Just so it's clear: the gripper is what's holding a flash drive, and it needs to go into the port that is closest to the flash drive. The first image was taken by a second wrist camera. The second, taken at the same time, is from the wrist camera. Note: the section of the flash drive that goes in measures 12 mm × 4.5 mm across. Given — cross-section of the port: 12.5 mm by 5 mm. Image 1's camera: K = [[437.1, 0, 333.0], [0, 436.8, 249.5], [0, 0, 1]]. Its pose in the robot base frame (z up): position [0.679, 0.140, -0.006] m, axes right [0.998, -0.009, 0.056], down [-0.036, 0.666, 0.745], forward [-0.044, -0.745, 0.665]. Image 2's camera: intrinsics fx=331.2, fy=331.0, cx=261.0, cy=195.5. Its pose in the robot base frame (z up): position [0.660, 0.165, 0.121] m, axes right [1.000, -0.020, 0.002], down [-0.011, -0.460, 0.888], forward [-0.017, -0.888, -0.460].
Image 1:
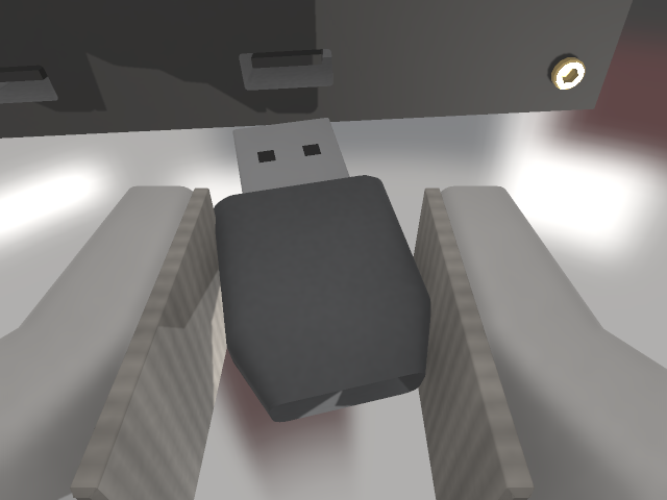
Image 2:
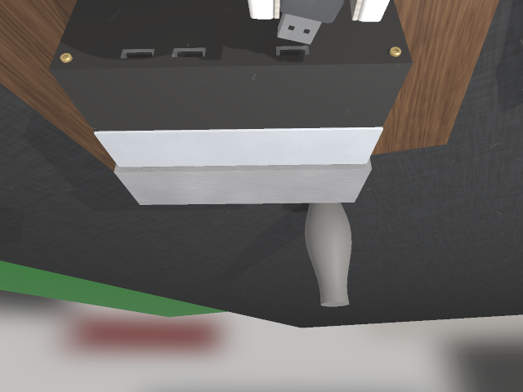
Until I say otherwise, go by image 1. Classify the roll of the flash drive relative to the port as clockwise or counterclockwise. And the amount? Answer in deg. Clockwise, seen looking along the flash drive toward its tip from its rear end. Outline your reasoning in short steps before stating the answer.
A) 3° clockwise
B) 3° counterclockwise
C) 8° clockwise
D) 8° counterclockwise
Across its tip, its midline runs from (235, 143) to (328, 130)
Matched to the port, that would run from (235, 145) to (328, 128)
So it's rolled about 3° clockwise
Final answer: A

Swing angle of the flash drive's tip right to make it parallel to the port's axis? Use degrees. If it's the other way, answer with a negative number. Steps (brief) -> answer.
Tip at (282, 136)
30 mm back along its center line: (338, 355)
If it were straight, that would be at (244, 323)
The difference has a component of 104.4 px right
At about 12.05 px/mm, that's 104.4 / 12.05 = 8.7 mm
Its rear end leans asin(8.7 / 30) = 17° that way, so its tip points left
Final answer: +17

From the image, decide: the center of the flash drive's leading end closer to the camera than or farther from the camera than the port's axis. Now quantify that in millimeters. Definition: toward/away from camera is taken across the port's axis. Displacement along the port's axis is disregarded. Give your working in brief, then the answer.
Image 1: tip at (282, 136), port at (286, 70)
Image 2: tip at (294, 35), port at (292, 50)
Let g be the gap along the axis, d the offset away from image 1's camera, and s the offset to the right in image 1
s ≈ 1.3 mm
In image 1 it looks 7.7 mm out along the axis: 0.35 g + 0.94 d - 0.03 s = 7.7
In image 2 it looks 4.6 mm out along the axis: 0.78 g - 0.61 d - 0.15 s = 4.6
Solving: g = 9.7 mm, d = 4.6 mm
Final answer: 4.6 mm farther

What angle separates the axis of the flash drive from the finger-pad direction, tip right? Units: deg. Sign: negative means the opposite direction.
-13

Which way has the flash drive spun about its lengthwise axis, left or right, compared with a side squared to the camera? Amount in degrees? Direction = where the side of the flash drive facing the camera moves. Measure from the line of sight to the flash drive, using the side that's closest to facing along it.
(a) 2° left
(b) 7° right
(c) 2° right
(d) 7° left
b

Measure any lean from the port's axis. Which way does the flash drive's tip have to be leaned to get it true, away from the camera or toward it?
Away

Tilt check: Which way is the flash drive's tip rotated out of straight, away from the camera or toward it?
The tip is rotated 9° toward the camera.

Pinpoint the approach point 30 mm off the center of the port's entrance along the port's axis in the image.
(256, 196)

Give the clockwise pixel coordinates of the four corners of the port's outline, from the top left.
(238, 53), (331, 48), (333, 85), (245, 90)

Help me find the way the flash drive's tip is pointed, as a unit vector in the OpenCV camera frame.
[-0.23, -0.79, 0.56]

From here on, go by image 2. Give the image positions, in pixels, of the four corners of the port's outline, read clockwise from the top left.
(276, 46), (308, 45), (309, 54), (276, 55)

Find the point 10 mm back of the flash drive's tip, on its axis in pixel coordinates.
(303, 14)

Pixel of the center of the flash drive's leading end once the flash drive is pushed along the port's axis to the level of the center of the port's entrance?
(292, 59)

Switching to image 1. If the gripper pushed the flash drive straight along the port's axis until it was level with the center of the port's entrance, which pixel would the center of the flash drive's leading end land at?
(289, 104)
